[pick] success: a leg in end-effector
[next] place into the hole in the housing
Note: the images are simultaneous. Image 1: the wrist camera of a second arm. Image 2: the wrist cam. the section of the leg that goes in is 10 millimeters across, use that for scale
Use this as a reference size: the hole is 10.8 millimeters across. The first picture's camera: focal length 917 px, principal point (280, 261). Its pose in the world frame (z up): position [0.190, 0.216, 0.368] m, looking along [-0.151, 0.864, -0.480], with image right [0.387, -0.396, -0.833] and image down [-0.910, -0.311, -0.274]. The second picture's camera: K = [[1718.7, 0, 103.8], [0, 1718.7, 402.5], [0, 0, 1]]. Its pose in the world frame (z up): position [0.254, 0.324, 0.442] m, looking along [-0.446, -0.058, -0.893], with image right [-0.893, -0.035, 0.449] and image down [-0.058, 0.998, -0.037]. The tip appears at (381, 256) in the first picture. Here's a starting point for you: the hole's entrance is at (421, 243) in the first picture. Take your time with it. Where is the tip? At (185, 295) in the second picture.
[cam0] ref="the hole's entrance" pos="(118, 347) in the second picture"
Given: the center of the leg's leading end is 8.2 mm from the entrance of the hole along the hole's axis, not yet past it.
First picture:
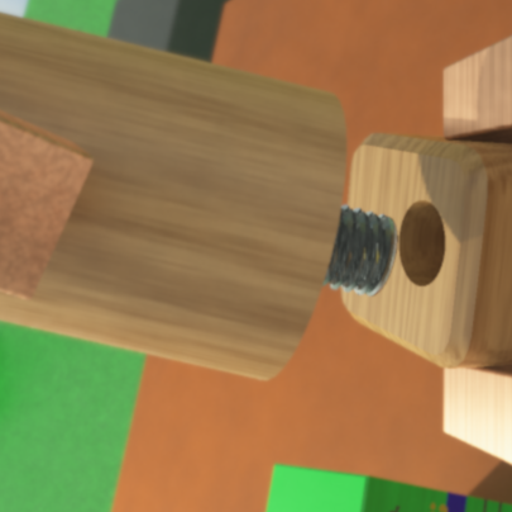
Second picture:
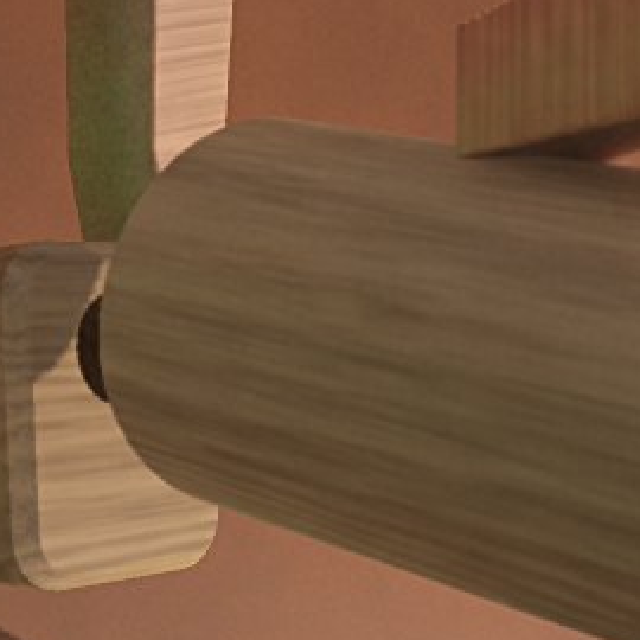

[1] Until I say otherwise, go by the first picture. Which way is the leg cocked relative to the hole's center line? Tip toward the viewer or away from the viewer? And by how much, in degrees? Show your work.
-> If it were straight, the leg would be seen about 60° from end-on
It's seen about 69° from end-on
Its back end leans 69 - 60 = 9° away from the viewer, so its tip points toward the viewer
Final answer: 9° toward
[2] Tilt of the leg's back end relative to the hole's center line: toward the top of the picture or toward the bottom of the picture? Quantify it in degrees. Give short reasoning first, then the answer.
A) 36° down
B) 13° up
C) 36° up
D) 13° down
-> Tip at (381, 256)
30 mm back along its center line: (130, 197)
If it were straight, that would be at (130, 257)
The difference has a component of 61.5 px toward the top of the picture
At about 9.39 px/mm, that's 61.5 / 9.39 = 6.5 mm
Its back end leans asin(6.5 / 30) = 13° that way, so its tip points toward the bottom of the picture
Final answer: B
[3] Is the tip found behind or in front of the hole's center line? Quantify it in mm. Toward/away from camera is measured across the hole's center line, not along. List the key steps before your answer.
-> The first picture: tip at (381, 256), hole at (421, 243)
The second picture: tip at (185, 295), hole at (118, 347)
Let g be the gap along the axis, d the offset away from the first picture's camera, and s the offset downward in the first picture
s ≈ 1.6 mm
In the first picture it looks 4.6 mm out along the axis: 0.84 g + 0.54 d = 4.6
In the second picture it looks -4.5 mm across the axis (down is positive): 0.98 d - 0.19 s = -4.5
Solving: g = 8.2 mm, d = -4.3 mm
Final answer: 4.3 mm in front
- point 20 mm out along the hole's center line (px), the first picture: (274, 243)
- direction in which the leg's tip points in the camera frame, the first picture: [0.94, 0.21, 0.25]
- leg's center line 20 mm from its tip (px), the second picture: (329, 330)
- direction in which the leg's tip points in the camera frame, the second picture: [-0.54, -0.19, 0.82]
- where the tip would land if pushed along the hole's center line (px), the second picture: (122, 300)
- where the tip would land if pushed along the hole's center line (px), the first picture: (440, 256)
